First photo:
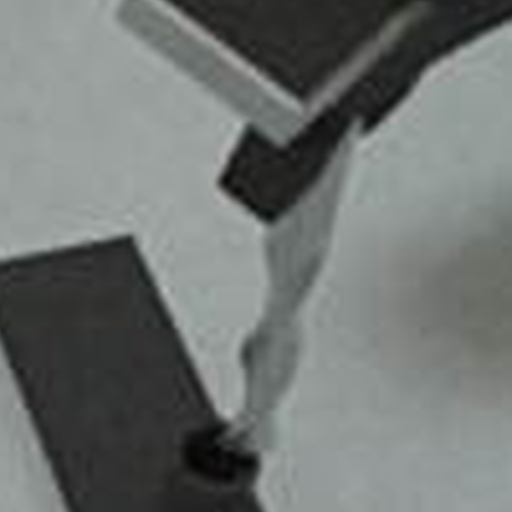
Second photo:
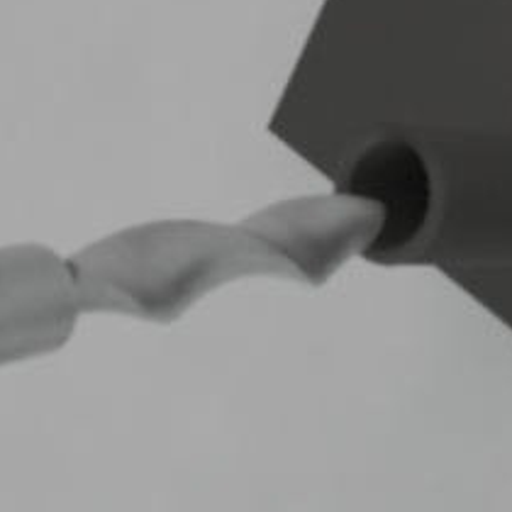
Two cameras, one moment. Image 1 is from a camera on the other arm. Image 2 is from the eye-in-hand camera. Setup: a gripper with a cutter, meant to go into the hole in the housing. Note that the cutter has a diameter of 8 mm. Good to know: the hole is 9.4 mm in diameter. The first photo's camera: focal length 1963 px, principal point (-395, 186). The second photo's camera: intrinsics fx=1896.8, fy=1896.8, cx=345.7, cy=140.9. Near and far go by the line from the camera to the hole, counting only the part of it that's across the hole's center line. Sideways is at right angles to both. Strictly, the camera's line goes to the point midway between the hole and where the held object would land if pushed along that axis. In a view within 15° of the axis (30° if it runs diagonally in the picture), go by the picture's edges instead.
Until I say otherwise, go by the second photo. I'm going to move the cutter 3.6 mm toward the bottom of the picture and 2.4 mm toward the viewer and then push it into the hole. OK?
No. That move goes the wrong way. Tilt the cutter's rear end 7° toward the top of the picture and 7° away from the viewer, pivoting on its leading end. Move the cutter 3.6 mm toward the top of the picture and 2.4 mm toward the viewer. Then slide it straight in.
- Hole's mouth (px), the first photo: (216, 453)
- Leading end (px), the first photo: (247, 444)
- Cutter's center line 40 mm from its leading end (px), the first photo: (296, 240)
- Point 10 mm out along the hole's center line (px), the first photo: (229, 416)
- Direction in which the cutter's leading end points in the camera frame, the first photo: [0.05, 0.75, 0.66]
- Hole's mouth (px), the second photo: (385, 192)
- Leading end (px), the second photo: (353, 233)
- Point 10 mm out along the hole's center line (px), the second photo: (308, 190)
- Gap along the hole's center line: 1.3 mm
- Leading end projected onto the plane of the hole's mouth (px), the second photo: (363, 233)
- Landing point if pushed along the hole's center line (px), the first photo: (245, 448)
